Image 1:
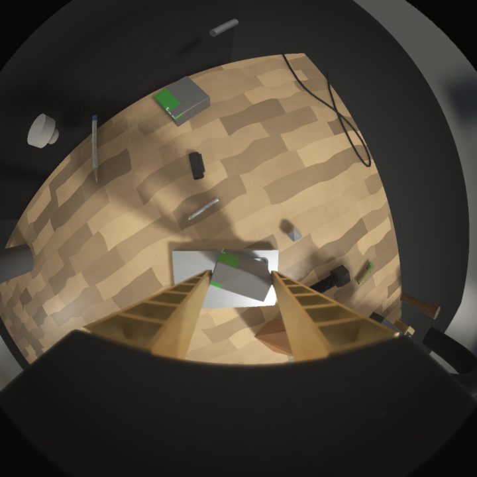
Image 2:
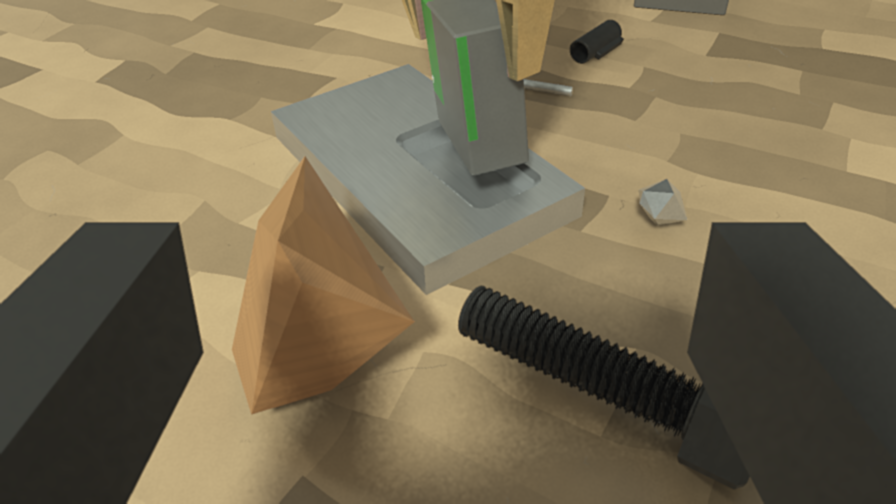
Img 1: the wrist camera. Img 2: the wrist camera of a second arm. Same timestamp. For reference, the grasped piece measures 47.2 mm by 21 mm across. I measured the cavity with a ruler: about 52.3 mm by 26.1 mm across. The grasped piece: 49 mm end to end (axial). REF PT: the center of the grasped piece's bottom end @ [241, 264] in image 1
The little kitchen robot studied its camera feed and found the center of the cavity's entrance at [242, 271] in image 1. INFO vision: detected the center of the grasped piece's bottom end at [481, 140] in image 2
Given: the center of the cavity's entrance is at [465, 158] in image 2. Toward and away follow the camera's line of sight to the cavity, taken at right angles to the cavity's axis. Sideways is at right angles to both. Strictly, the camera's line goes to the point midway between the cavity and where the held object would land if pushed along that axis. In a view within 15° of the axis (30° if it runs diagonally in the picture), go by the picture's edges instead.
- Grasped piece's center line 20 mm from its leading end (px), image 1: [241, 270]
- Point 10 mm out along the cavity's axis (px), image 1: [243, 274]
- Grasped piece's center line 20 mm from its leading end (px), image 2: [475, 90]
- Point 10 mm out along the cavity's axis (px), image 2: [465, 134]
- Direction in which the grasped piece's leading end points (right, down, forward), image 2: [0.13, 0.80, 0.59]
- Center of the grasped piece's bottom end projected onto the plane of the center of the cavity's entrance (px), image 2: [481, 148]
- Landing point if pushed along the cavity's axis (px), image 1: [241, 263]

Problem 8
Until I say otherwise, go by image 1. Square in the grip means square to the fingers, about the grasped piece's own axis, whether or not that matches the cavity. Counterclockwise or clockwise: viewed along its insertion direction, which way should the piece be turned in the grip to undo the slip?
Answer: It should be turned counterclockwise in the grip.

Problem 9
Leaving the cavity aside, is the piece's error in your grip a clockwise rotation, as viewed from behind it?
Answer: Yes

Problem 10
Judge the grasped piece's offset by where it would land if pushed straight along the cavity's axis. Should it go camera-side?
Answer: No.

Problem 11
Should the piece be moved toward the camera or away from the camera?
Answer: away from the camera

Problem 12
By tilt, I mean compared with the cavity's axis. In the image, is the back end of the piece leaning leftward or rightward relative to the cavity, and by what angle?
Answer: Leftward, 8°

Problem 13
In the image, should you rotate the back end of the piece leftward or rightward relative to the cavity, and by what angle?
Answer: Rightward, 8°

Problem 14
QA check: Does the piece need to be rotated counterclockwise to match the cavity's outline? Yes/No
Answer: Yes

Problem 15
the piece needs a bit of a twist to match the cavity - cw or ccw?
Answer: ccw

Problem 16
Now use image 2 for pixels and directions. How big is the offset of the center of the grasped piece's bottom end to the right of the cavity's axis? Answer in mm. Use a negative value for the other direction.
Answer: 5.7
